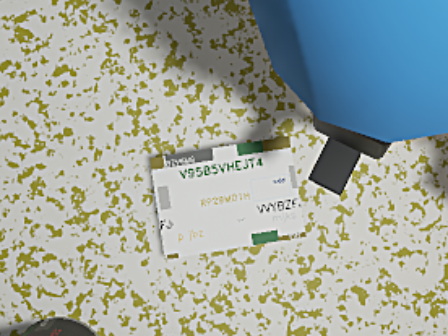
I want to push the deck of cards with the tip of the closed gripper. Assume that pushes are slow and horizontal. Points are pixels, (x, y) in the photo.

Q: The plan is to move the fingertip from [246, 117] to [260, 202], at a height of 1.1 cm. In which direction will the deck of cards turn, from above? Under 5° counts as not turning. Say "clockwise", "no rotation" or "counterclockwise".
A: clockwise
